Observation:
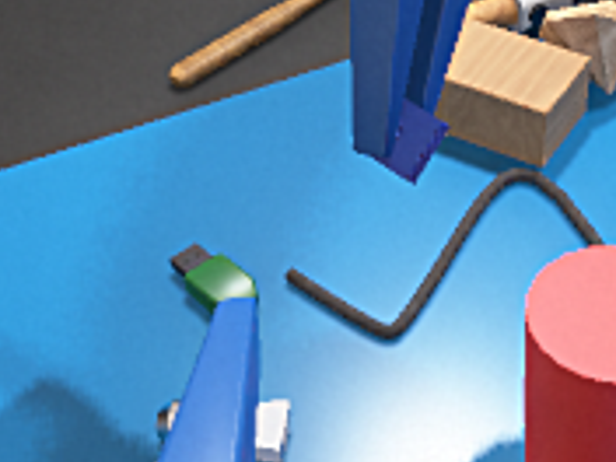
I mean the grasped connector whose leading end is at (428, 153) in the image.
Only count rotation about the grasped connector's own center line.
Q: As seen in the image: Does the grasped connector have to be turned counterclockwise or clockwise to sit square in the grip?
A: counterclockwise
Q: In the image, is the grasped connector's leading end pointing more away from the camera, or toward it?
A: toward
